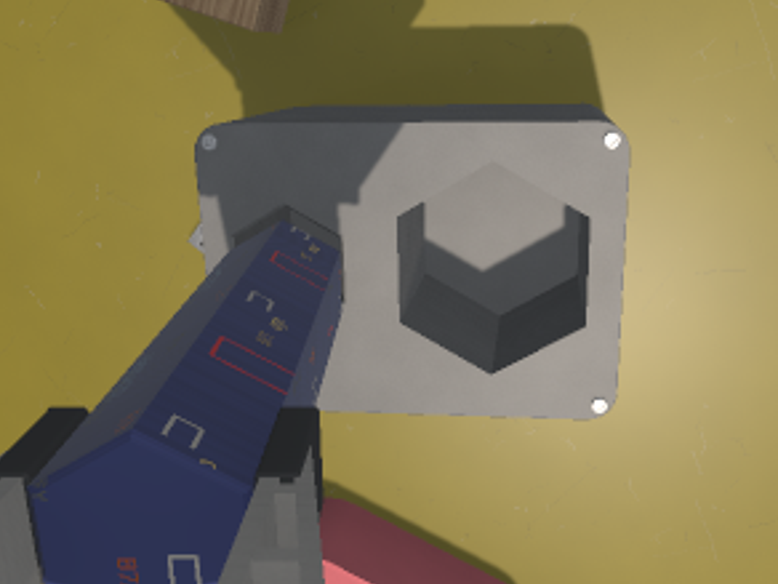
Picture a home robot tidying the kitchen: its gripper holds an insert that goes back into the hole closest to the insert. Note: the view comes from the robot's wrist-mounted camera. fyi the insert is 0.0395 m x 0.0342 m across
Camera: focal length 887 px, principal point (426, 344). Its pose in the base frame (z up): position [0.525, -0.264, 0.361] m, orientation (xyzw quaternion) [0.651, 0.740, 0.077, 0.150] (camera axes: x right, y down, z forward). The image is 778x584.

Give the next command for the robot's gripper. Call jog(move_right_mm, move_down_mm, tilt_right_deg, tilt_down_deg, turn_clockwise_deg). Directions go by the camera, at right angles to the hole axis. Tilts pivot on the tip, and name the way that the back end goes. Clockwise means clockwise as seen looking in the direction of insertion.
jog(-1.0, -2.4, -7, -2, -1)

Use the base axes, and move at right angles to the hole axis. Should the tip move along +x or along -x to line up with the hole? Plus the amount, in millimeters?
-x, 2.3 mm

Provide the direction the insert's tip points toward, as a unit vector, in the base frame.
[-0.02, -0.12, -0.99]

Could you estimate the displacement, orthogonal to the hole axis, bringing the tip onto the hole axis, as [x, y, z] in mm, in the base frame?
[-2.3, -1.3, 0.0]
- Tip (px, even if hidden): (286, 281)
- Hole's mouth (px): (287, 269)
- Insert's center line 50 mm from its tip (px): (257, 334)
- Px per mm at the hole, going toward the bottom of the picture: 3.1
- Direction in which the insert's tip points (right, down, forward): [0.00, -0.34, 0.94]
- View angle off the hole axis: 21°
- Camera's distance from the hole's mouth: 28.6 cm
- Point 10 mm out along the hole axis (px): (279, 276)
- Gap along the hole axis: 5.8 mm
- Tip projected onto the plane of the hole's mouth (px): (291, 276)
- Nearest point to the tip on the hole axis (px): (282, 273)
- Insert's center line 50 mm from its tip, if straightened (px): (234, 328)
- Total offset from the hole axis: 2.6 mm
